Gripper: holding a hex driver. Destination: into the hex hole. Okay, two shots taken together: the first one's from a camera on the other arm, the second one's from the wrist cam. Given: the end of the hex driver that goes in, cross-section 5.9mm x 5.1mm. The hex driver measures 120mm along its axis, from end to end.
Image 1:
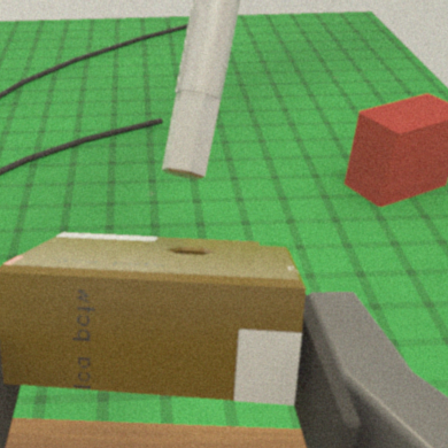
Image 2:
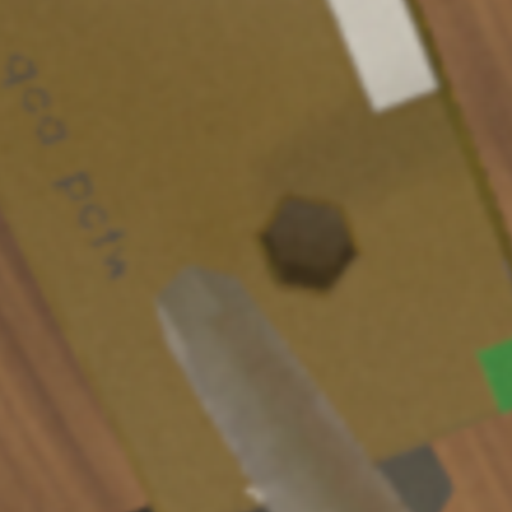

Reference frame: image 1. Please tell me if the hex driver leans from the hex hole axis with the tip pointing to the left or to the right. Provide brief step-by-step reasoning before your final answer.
Tip at (182, 175)
20 mm back along its center line: (213, 16)
If it were straight, that would be at (189, 4)
The difference has a component of 25.1 px to the right
At about 8.06 px/mm, that's 25.1 / 8.06 = 3.1 mm
Its back end leans asin(3.1 / 20) = 9° that way, so its tip points to the left
=> left
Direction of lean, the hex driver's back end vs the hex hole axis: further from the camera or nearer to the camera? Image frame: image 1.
further
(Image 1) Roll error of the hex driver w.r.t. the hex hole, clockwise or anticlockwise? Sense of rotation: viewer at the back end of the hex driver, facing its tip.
clockwise
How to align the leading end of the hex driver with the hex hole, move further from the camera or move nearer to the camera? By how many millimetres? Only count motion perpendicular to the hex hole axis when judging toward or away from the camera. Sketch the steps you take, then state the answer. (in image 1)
Image 1: tip at (182, 175), hex hole at (191, 250)
Image 2: tip at (201, 309), hex hole at (309, 247)
Let g be the gap along the axis, d the offset away from image 1's camera, and s the offset to the right in image 1
s ≈ -1.6 mm
In image 1 it looks 9.8 mm out along the axis: 0.99 g + 0.17 d = 9.8
In image 2 it looks -6.6 mm across the axis (right is positive): 0.88 d + 0.48 s = -6.6
Solving: g = 11.0 mm, d = -6.6 mm
=> further, 6.6 mm
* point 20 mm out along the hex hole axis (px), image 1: (197, 105)
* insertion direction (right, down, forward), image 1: [-0.03, 0.95, 0.32]
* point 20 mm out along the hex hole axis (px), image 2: (309, 322)
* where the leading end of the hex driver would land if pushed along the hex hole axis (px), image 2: (207, 268)
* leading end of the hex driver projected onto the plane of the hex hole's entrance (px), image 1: (179, 258)
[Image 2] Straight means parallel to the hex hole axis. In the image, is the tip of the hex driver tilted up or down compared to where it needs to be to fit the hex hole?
up
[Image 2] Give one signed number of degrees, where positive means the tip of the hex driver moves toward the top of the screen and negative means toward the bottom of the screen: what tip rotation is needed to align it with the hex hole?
-4
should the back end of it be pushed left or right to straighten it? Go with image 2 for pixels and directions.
left
